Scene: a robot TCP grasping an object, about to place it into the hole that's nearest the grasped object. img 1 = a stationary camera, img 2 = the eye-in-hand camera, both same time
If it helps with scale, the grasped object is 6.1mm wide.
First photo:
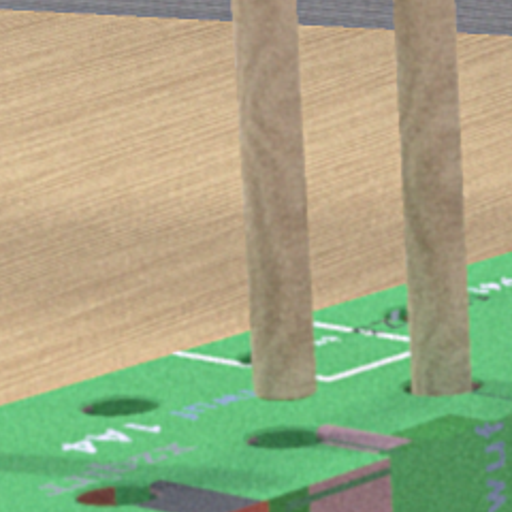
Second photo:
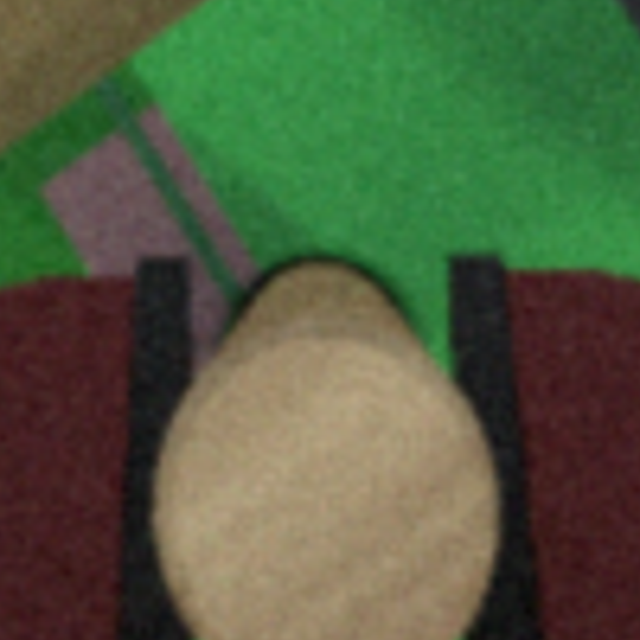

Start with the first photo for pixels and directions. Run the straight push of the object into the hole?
Yes. It's lined up and straight, so slide it straight in.
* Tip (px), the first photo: [285, 394]
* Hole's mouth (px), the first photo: [287, 436]
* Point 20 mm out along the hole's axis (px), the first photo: [275, 235]
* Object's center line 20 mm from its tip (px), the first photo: [274, 190]
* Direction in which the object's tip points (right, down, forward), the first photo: [0.04, 0.97, 0.25]
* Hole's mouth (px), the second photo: [320, 367]
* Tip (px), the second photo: [321, 353]
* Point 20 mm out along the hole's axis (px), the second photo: [322, 393]
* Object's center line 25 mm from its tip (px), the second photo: [322, 385]
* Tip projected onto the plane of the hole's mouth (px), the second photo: [321, 349]
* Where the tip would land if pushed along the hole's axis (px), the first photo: [288, 438]
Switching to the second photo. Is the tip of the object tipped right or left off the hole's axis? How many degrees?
0 degrees
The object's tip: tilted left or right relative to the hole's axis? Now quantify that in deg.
0 degrees
